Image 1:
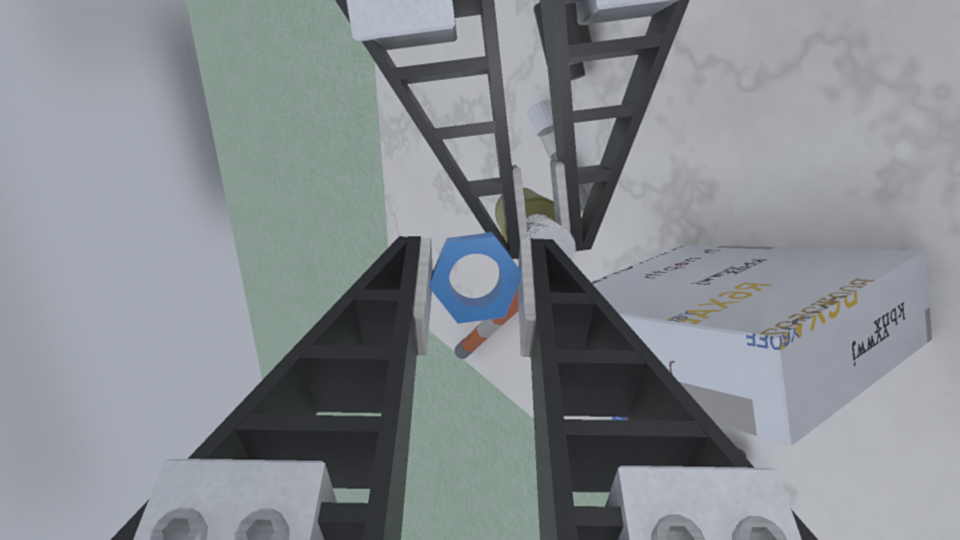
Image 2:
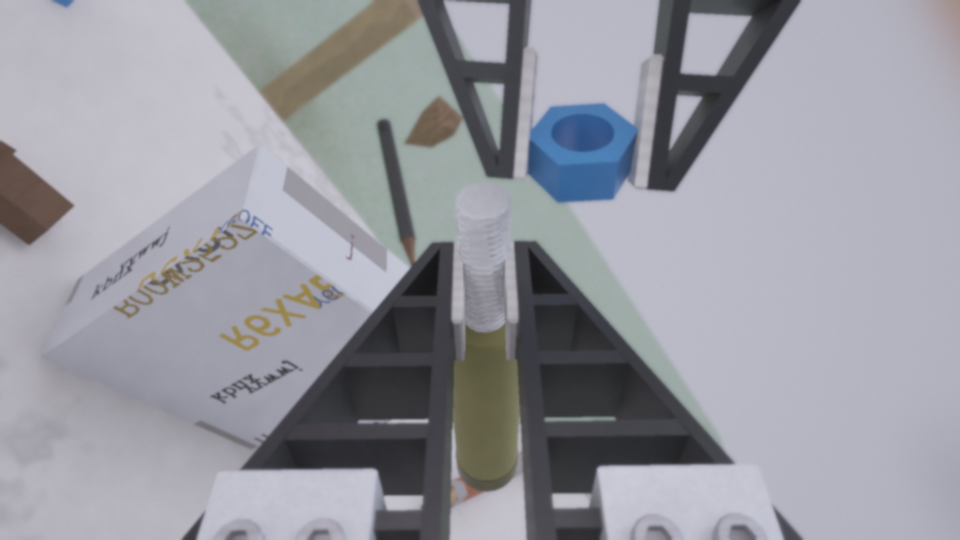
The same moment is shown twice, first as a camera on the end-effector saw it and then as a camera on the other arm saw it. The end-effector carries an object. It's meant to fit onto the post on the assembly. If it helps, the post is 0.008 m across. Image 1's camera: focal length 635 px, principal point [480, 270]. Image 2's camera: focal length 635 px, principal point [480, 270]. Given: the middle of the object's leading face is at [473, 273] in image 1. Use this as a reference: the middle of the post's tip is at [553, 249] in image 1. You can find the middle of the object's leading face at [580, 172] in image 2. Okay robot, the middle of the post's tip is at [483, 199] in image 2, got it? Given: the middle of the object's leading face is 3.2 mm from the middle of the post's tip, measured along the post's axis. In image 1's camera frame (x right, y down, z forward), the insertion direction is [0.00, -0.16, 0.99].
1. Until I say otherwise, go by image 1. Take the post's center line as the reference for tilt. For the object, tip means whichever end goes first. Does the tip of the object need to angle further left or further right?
Further right
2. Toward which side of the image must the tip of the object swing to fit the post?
Right
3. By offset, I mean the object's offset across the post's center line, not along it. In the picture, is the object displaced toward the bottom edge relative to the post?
Yes
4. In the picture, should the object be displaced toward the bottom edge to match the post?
No
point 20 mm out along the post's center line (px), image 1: [570, 268]
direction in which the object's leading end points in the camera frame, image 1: [-0.06, -0.16, 0.99]
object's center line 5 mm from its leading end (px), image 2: [581, 143]
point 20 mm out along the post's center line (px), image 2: [481, 73]
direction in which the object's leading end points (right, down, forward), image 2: [0.07, 0.66, 0.75]
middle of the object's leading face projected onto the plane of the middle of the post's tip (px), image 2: [577, 189]
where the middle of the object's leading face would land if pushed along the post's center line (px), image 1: [474, 270]
